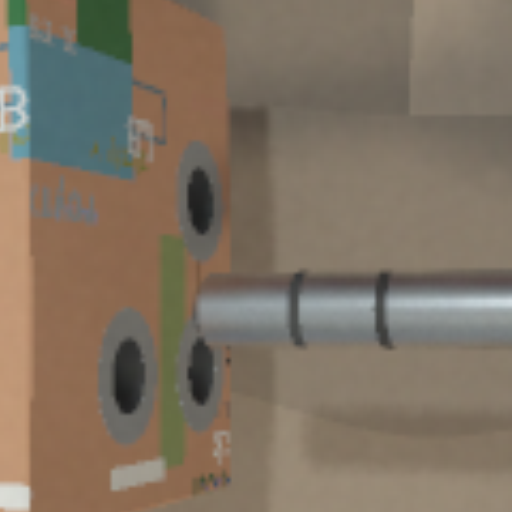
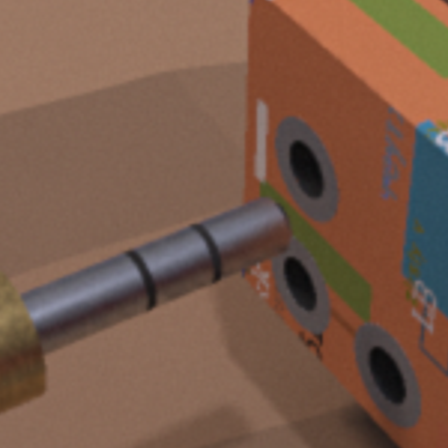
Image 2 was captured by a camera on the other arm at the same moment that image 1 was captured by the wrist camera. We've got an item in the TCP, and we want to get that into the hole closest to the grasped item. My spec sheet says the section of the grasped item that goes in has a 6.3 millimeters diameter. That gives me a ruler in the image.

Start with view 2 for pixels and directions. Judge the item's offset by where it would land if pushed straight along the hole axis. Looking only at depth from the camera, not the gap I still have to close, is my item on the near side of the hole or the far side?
It's on the near side.
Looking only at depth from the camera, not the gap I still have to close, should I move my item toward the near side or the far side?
Toward the far side.
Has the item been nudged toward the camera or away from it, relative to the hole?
Toward it
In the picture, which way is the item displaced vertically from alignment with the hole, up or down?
Down
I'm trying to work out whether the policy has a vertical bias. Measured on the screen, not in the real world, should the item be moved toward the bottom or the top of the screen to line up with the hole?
Top
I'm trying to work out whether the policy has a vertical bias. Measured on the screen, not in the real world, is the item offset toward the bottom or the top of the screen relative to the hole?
Bottom
